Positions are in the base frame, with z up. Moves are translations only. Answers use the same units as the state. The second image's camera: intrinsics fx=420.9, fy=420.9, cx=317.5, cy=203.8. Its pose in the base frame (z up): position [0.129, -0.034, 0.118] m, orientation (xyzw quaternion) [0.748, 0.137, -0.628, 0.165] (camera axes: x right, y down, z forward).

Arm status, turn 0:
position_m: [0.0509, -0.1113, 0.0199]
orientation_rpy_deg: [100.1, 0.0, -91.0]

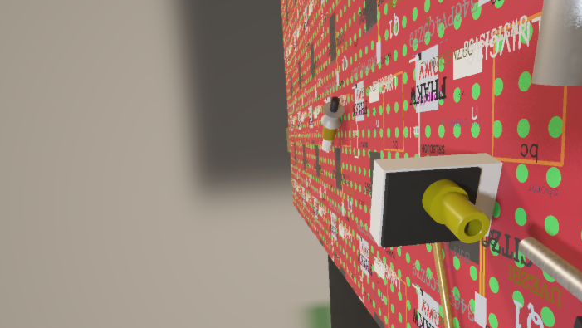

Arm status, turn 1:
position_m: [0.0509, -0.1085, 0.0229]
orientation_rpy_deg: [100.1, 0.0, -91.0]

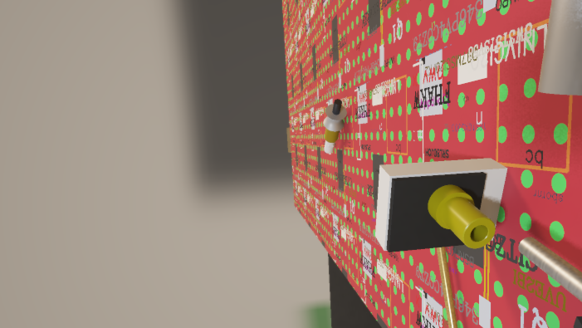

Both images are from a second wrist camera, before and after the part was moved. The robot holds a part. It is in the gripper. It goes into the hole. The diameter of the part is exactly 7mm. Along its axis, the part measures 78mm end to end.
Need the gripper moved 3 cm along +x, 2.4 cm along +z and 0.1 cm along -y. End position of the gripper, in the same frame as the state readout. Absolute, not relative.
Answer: [0.0809, -0.1095, 0.0469]
